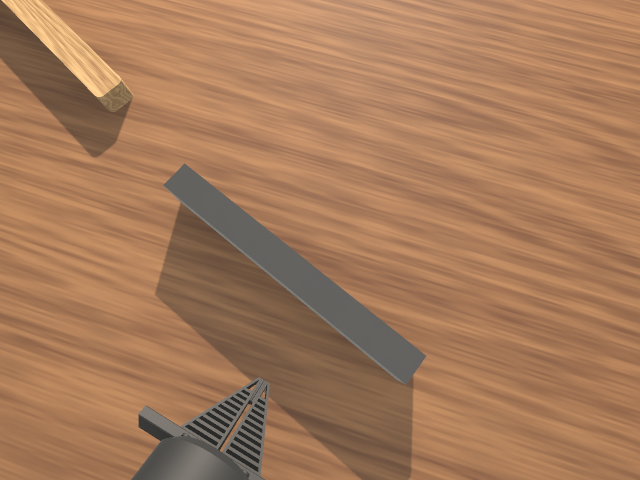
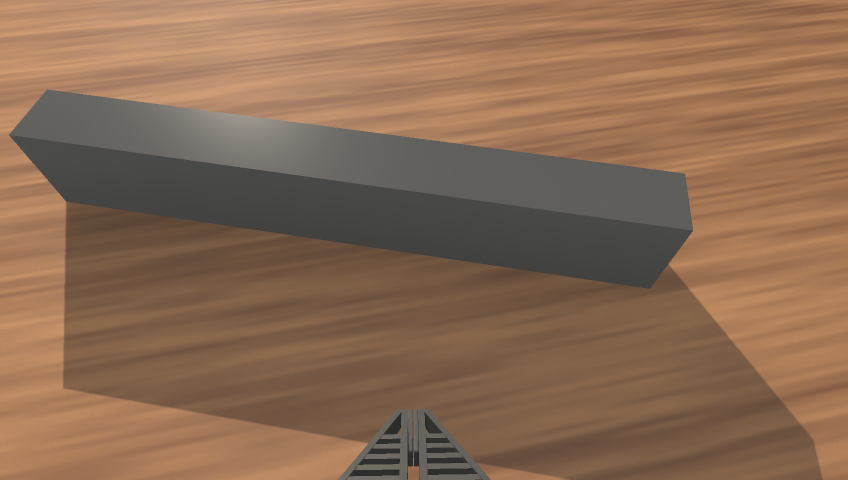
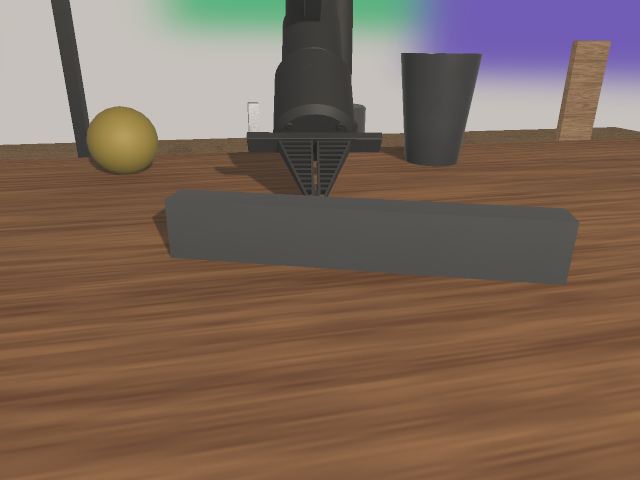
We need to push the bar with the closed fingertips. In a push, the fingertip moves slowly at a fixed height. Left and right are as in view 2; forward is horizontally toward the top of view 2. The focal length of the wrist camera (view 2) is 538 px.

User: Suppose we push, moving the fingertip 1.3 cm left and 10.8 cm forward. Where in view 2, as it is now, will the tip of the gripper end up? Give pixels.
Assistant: (379, 116)

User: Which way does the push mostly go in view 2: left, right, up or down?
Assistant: up

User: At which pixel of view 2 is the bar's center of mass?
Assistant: (347, 188)

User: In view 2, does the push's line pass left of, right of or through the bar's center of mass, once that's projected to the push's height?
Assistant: Right of it

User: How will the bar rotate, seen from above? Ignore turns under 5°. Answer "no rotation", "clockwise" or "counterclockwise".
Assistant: counterclockwise
